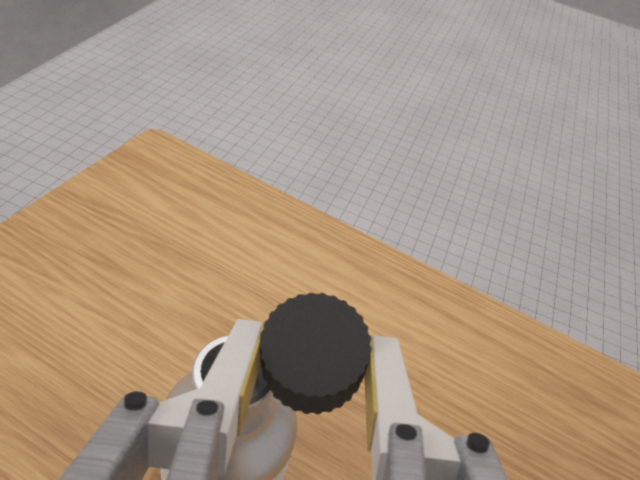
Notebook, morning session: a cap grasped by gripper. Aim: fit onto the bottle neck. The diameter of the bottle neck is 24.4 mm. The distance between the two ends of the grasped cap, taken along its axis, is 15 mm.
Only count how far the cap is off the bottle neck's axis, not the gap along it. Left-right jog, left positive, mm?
22 mm
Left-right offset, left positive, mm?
-22 mm
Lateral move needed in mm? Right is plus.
-22 mm
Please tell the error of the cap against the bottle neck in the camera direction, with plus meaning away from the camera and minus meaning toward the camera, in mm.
+4 mm
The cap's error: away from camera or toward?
Away from the camera.
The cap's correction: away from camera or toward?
Toward the camera.
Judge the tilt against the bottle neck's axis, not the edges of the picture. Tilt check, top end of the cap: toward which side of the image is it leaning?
Left
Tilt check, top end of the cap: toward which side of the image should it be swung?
Right
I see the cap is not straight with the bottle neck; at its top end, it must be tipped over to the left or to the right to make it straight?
It must be tipped to the right.
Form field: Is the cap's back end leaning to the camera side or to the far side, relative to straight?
The back end leans 10° to the camera side.
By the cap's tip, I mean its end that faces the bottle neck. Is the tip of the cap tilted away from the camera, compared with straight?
Yes
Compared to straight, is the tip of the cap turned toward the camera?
No
